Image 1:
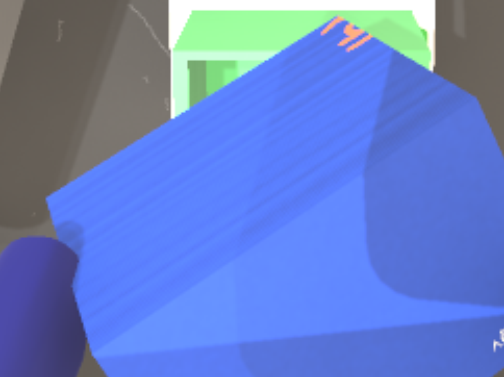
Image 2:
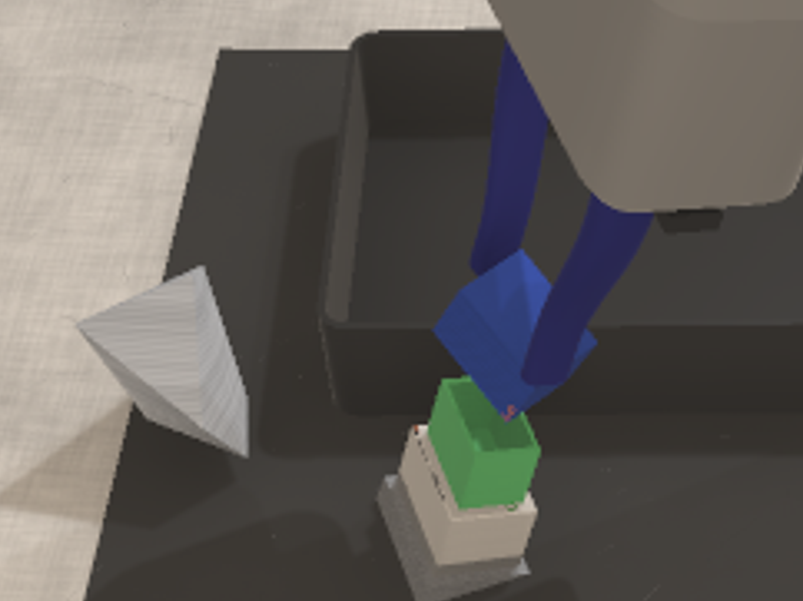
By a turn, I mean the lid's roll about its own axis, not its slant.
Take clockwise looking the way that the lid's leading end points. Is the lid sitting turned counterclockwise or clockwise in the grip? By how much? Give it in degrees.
Counterclockwise, 26.9°
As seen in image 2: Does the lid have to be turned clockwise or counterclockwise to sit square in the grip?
Clockwise
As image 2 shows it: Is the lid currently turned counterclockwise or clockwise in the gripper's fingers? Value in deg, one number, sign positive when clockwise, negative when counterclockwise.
-26.9
